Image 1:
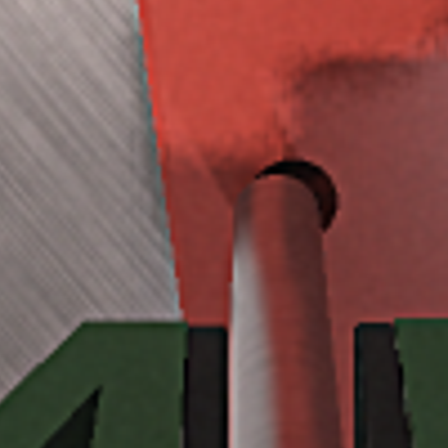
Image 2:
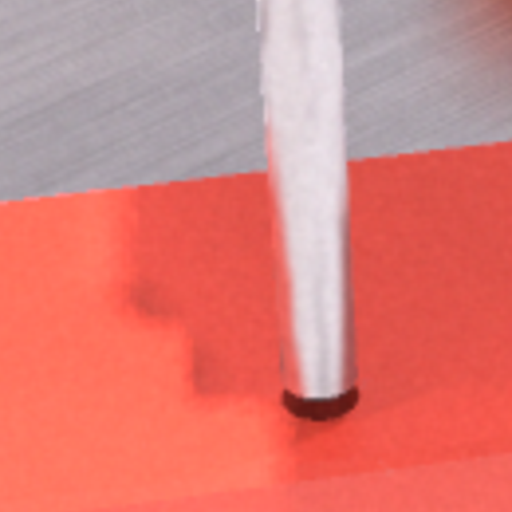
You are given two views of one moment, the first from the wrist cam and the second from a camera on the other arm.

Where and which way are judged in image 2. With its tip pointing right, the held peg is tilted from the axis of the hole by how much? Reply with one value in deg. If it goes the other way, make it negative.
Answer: 0

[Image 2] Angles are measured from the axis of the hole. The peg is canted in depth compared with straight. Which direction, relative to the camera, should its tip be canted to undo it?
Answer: Away from the camera

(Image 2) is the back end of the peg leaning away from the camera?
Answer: yes

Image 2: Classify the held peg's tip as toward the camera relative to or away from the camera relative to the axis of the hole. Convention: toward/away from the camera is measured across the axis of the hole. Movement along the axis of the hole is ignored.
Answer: toward
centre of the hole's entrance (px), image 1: [293, 201]
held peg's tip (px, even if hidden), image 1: [276, 212]
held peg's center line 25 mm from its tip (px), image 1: [284, 406]
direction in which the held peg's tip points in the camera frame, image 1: [0.01, -0.15, 0.99]
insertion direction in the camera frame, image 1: [0.06, -0.14, 0.99]
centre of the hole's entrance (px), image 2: [320, 396]
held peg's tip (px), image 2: [319, 385]
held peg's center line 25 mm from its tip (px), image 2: [302, 69]
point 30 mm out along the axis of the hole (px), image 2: [298, 29]
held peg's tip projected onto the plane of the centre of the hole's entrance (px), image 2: [321, 405]
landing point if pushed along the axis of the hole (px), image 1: [276, 201]
